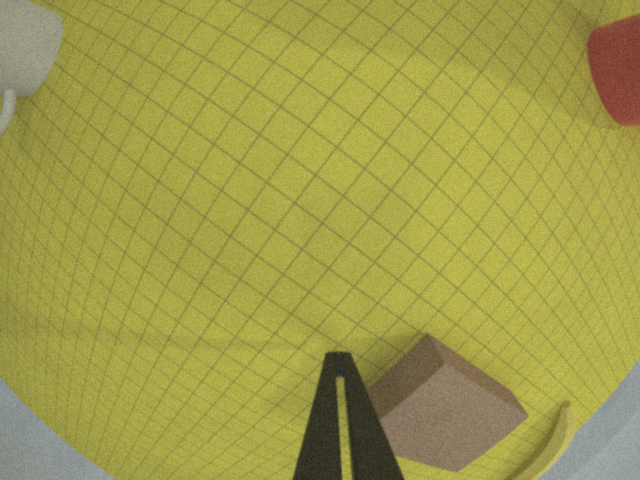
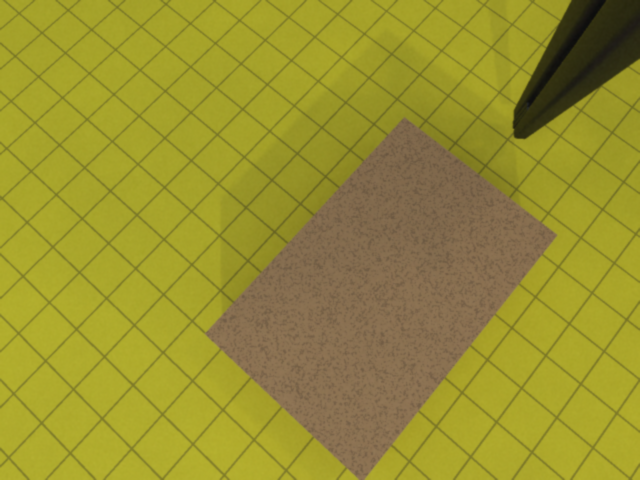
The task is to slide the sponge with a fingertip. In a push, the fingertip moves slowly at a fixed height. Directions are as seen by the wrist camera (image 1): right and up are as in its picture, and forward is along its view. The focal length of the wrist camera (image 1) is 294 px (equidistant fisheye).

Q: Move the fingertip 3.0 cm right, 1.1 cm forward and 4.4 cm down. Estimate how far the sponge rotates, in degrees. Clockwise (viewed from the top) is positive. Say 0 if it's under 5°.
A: -10
